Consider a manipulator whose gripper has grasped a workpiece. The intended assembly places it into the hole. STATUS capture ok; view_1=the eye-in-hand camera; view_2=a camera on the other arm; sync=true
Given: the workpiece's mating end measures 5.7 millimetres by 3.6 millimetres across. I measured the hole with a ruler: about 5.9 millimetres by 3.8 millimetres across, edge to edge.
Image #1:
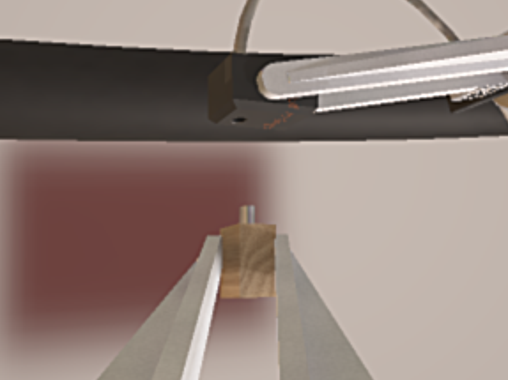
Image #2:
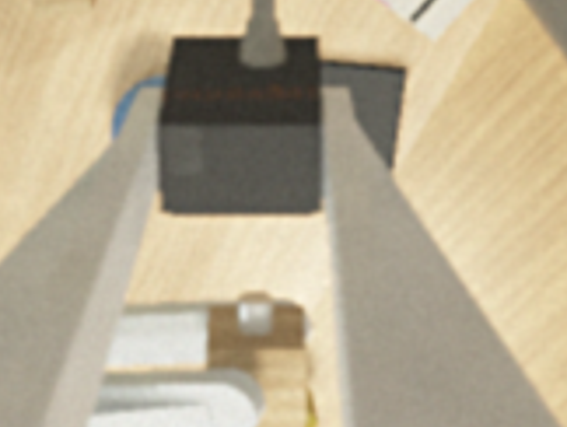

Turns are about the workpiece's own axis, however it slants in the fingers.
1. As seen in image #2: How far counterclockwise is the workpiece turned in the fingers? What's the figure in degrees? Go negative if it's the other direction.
24
